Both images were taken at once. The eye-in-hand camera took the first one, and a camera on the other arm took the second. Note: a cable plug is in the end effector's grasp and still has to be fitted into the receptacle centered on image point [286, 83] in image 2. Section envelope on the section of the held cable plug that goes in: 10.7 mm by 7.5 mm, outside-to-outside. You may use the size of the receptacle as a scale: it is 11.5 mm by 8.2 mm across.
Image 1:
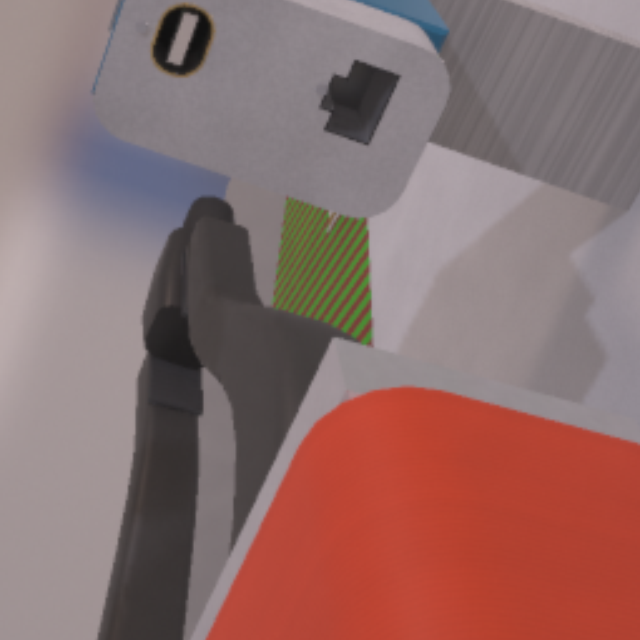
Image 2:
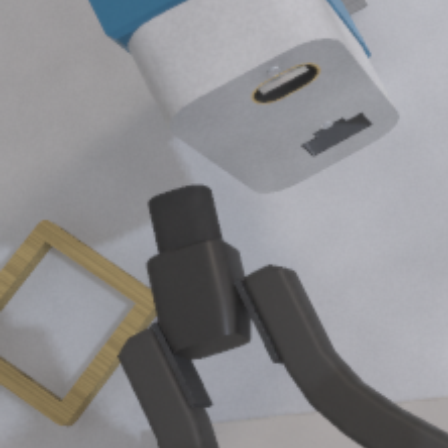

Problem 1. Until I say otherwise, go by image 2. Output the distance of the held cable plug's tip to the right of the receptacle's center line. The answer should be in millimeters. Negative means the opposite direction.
-24.2
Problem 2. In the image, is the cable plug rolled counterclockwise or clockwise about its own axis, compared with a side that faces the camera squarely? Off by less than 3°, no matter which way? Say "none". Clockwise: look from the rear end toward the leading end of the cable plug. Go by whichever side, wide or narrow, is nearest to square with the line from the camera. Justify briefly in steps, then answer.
Across its leading end, its midline runs from [149, 205] to [209, 186]
Square to the camera, that would run from [147, 201] to [211, 189]
So it's rolled about 19° counterclockwise
=> Counterclockwise
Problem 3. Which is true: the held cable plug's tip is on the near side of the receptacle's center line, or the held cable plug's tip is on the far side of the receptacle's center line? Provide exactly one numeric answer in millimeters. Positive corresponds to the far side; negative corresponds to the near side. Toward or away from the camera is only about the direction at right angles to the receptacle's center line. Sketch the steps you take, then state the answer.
Image 2: leading end at [179, 195], receptacle at [286, 83]
Image 1: leading end at [208, 220], receptacle at [182, 40]
Let g be the gap along the axis, d the offset away from image 2's camera, and s the offset to the right in image 2
s ≈ -24.2 mm
In image 2 it looks 9.7 mm out along the axis: 0.91 g + 0.42 d + 0.02 s = 9.7
In image 1 it looks 8.8 mm across the axis (right is positive): 0.93 d + 0.37 s = 8.8
Solving: g = 2.4 mm, d = 19.1 mm
=> 19.1
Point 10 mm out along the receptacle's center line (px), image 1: [179, 59]
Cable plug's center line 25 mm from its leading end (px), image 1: [186, 322]
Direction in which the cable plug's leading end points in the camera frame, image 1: [0.16, -0.55, 0.82]
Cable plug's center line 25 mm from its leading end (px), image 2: [209, 328]
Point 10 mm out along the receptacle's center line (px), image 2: [312, 132]
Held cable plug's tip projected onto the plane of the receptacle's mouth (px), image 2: [173, 183]
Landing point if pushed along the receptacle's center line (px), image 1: [208, 213]
